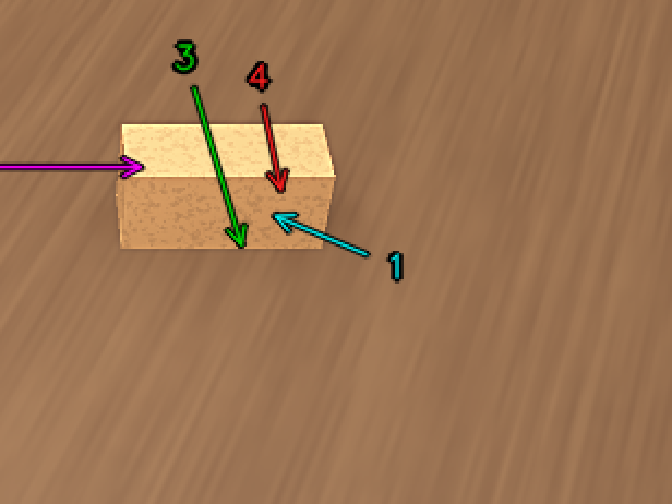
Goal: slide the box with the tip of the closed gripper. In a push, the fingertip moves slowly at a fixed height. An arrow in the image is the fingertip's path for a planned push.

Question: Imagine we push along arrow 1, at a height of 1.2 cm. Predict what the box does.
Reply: It slides, and turns counterclockwise by about 15° (seen from above).
